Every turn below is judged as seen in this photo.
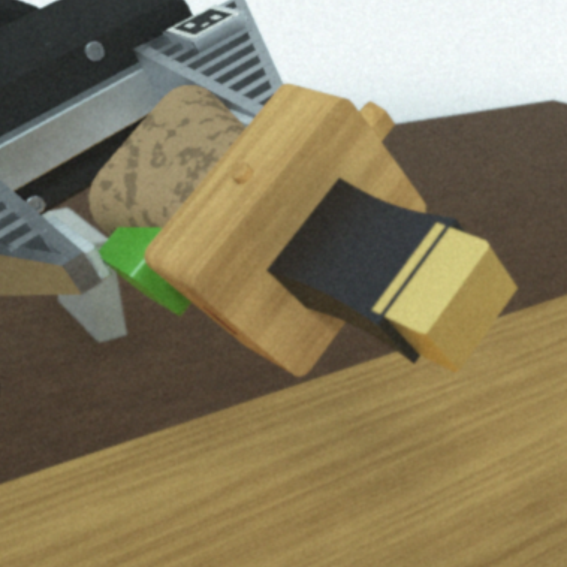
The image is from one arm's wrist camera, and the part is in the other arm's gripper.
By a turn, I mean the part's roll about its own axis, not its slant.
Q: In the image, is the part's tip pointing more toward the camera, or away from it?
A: Toward
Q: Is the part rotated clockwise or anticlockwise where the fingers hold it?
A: Anticlockwise
